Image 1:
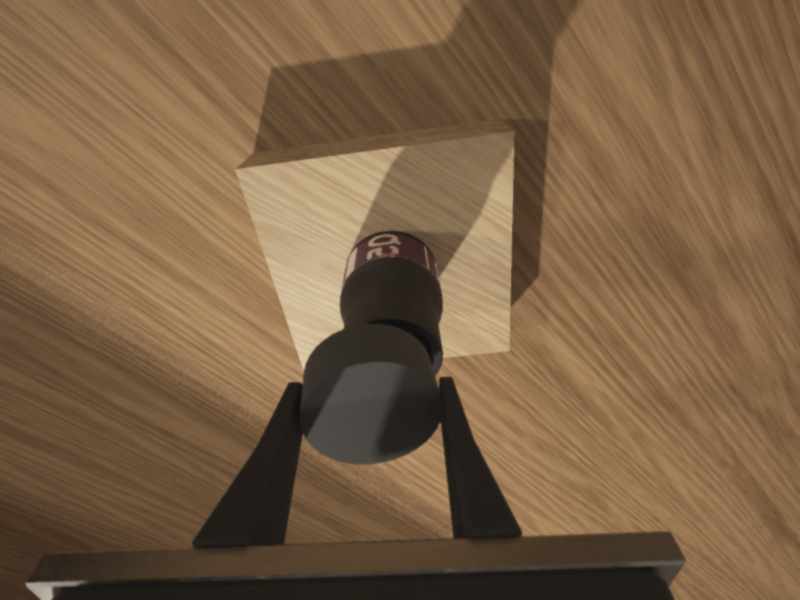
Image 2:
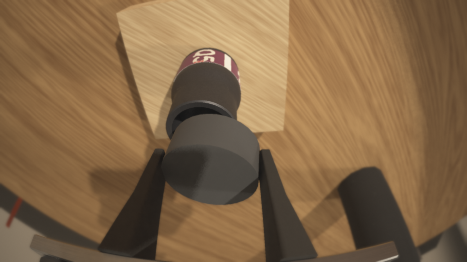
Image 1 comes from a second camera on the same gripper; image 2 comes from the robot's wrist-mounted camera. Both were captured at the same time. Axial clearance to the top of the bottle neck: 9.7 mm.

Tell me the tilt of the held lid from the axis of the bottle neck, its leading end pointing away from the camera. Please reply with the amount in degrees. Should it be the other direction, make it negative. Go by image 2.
-2
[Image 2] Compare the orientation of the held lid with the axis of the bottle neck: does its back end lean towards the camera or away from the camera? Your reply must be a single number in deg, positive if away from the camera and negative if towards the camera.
2
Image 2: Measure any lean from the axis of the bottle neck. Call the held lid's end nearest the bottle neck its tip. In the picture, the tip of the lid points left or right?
right
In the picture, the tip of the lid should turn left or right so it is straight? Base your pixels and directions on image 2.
left
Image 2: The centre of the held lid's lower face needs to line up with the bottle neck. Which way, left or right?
left
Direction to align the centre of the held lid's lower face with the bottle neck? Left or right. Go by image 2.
left
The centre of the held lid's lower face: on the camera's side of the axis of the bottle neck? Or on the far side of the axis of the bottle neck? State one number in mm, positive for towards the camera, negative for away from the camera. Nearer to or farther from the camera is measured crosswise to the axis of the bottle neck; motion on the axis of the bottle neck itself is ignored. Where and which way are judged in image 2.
-1
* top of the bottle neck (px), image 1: (391, 359)
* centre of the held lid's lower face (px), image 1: (368, 375)
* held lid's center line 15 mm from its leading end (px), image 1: (372, 410)
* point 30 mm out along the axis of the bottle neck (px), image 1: (391, 430)
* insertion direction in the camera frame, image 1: [-0.02, -0.55, 0.84]
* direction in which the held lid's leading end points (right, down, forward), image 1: [-0.14, -0.52, 0.84]
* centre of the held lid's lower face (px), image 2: (215, 148)
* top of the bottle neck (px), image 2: (201, 131)
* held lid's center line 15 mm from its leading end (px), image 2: (209, 174)
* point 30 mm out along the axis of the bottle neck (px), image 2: (195, 181)
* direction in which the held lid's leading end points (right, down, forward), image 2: [0.11, -0.65, 0.75]
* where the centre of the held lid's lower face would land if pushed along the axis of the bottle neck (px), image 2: (216, 134)
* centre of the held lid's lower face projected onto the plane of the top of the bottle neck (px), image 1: (369, 355)
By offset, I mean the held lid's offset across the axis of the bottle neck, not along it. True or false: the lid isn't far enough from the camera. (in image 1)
True
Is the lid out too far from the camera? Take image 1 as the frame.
No
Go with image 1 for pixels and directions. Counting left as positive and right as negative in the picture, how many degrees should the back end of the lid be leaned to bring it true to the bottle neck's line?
7°
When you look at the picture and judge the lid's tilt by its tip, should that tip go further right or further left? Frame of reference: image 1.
The tip should go further right.
